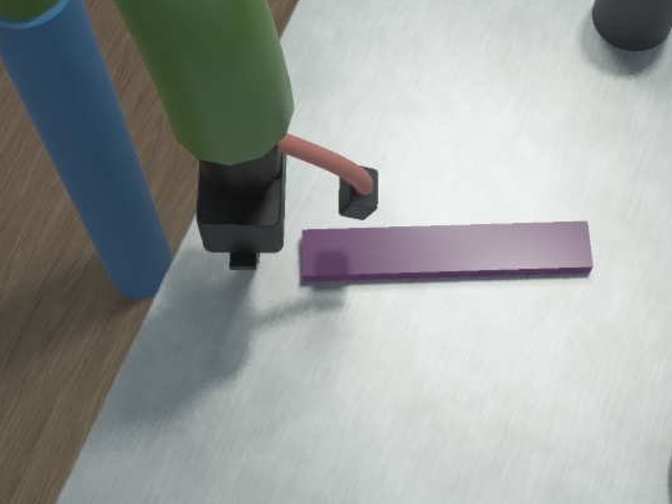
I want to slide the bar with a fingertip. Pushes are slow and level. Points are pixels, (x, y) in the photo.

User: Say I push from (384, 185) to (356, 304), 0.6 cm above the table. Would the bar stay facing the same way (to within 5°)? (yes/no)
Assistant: no
